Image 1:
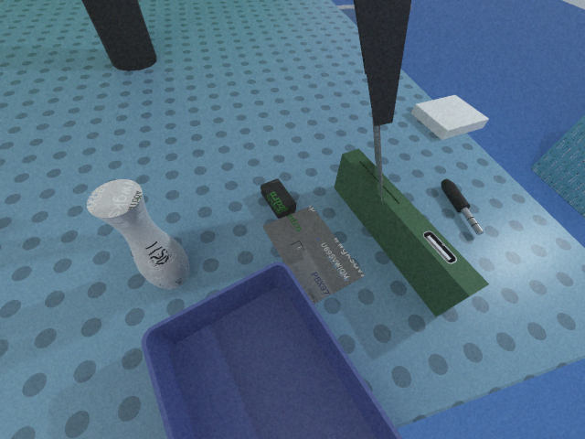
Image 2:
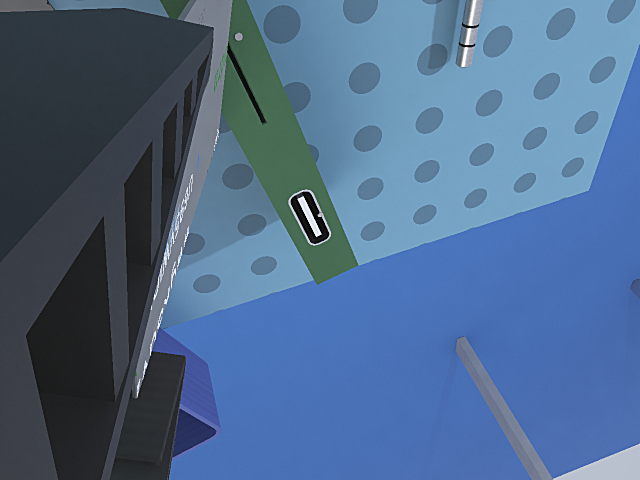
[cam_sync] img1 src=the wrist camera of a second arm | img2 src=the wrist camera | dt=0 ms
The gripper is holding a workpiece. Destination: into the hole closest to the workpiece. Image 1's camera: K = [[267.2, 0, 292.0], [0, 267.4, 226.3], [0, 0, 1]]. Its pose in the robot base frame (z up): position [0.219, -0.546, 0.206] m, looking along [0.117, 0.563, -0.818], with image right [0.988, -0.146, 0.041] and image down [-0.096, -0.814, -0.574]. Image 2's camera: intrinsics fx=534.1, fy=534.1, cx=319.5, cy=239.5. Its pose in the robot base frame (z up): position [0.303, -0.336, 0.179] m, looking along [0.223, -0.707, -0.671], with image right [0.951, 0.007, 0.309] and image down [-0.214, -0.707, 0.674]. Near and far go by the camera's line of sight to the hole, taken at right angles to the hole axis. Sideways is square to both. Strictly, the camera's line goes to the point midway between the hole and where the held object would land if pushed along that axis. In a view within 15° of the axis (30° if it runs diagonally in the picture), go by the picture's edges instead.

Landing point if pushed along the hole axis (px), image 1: (378, 181)
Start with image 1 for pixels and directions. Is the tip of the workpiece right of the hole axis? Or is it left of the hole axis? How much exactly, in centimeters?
0.00 cm
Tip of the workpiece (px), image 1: (378, 179)
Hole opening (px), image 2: (225, 42)
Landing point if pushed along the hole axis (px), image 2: (224, 43)
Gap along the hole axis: 0.15 cm
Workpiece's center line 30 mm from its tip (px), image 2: (205, 98)
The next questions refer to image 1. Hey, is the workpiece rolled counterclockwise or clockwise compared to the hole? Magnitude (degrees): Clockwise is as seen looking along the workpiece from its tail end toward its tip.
Clockwise, 31°
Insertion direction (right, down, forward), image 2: [-0.31, -0.67, 0.67]
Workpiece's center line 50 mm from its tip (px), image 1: (376, 129)
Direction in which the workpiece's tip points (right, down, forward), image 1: [0.29, 0.57, 0.77]
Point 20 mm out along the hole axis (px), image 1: (386, 163)
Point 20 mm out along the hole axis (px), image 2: (241, 79)
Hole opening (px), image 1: (378, 181)
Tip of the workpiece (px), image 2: (226, 45)
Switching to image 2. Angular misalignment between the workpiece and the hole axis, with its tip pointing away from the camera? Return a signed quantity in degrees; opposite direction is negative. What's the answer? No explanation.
10
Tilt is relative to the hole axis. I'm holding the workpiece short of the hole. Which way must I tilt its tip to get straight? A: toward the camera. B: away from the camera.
A
